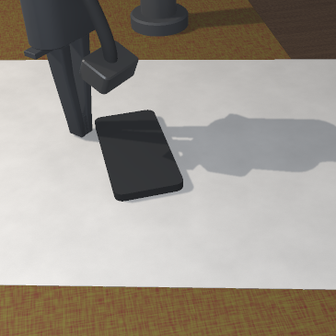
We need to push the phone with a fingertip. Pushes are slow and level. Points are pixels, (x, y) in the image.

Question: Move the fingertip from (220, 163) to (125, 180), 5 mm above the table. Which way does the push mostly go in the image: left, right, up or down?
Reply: left

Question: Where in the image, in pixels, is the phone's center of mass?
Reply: (136, 151)

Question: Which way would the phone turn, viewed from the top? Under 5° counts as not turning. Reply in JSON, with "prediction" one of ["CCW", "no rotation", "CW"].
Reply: {"prediction": "CW"}
